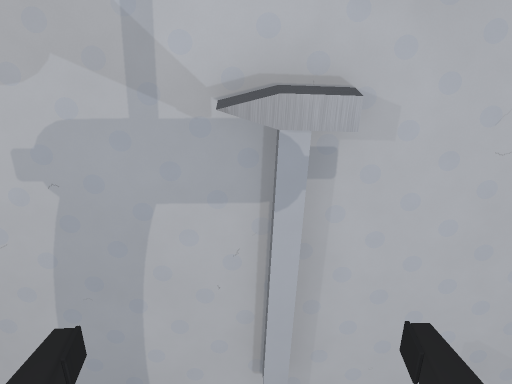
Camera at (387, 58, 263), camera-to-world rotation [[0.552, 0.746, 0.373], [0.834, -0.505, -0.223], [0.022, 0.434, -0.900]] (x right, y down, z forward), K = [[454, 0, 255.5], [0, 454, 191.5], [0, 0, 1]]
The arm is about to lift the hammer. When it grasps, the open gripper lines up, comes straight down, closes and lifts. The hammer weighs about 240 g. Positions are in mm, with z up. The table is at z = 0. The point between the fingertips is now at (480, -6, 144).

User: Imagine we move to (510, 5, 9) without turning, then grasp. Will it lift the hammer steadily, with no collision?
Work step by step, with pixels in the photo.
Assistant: Open fingertips: (198, 206) and (371, 204)
Their height above the table: 9 mm
Way in: clear.
The fingers overlap it by 6 mm from their tips.
Width at the pads: 18 mm
Once gripped, the pads press on it head-on.
Weight: about 240 g
Center of mass: (297, 135), 46 mm horizontally from the middle of where it's gripped
The pads can hold that.
Answer: Yes.

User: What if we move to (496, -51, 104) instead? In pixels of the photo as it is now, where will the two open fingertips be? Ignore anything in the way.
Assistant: (61, 340) and (300, 336)

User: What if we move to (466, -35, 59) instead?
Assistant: (73, 226) and (286, 224)

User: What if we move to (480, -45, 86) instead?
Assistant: (61, 286) and (290, 283)
